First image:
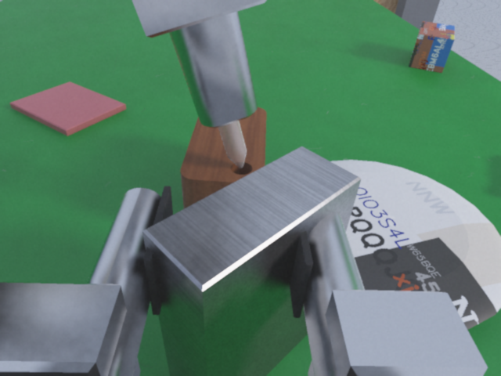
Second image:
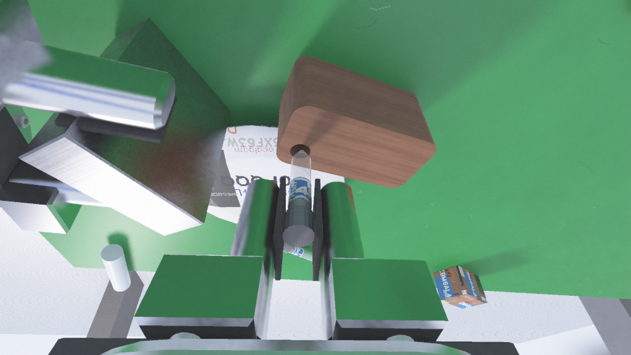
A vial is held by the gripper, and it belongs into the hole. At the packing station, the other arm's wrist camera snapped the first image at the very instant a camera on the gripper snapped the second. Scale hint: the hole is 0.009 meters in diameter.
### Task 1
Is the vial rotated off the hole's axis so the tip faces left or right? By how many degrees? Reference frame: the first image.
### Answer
Right, 14°
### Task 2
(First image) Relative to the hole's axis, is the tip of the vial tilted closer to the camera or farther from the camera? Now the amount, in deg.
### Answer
Farther, 5°
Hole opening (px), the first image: (241, 168)
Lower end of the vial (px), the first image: (240, 166)
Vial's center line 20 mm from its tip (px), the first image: (229, 126)
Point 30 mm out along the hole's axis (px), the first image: (244, 100)
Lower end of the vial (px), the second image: (301, 151)
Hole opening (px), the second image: (300, 151)
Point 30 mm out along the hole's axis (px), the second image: (299, 210)
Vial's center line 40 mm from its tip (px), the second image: (299, 216)
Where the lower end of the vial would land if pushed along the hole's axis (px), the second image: (301, 151)
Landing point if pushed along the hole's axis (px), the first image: (240, 167)
